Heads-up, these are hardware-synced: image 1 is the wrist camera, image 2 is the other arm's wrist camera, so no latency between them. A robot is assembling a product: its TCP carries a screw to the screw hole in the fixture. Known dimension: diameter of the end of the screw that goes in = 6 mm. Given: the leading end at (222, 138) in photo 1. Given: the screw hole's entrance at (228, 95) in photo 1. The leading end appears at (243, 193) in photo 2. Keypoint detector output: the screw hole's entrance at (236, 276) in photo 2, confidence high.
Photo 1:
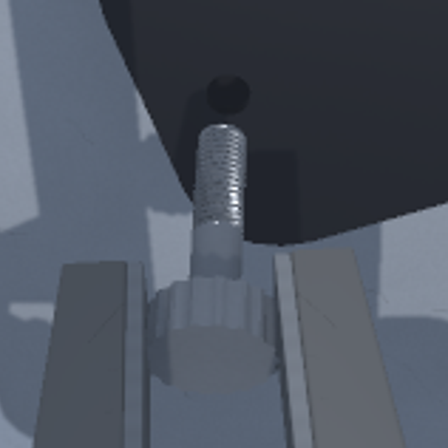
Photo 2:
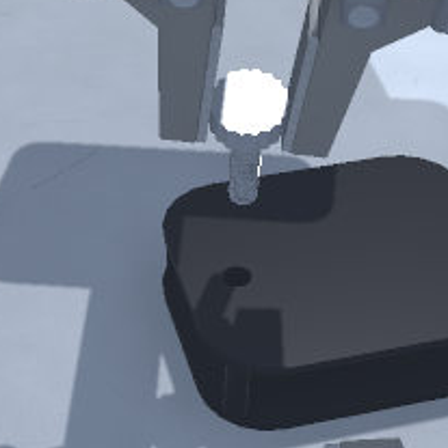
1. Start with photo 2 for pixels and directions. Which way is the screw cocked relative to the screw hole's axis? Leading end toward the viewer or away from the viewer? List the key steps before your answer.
If it were straight, the screw would be seen about 51° from end-on
It's seen about 32° from end-on
Its back end leans 51 - 32 = 19° toward the viewer, so its leading end points away from the viewer
Answer: Away
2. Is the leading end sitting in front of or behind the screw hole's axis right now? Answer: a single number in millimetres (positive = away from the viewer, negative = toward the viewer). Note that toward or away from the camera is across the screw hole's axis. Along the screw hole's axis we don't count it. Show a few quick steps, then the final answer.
Photo 2: leading end at (243, 193), screw hole at (236, 276)
Photo 1: leading end at (222, 138), screw hole at (228, 95)
Let g be the gap along the axis, d the offset away from photo 2's camera, and s the offset to the right in photo 2
s ≈ 0.1 mm
In photo 2 it looks 17.0 mm out along the axis: 0.72 g + 0.69 d = 17.0
In photo 1 it looks 5.4 mm out along the axis: 0.47 g - 0.88 d - 0.08 s = 5.4
Solving: g = 19.5 mm, d = 4.3 mm
Answer: 4.3
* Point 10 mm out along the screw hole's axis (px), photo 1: (225, 130)
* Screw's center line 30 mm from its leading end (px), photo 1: (211, 352)
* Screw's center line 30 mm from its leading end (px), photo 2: (248, 104)
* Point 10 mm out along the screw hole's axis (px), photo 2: (239, 241)
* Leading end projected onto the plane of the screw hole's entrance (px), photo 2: (238, 263)
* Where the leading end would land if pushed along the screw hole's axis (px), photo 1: (228, 67)
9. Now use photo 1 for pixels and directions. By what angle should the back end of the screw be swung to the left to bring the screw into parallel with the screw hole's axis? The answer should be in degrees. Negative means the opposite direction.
1
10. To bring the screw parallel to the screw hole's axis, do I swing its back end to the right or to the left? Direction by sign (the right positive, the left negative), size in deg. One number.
-1
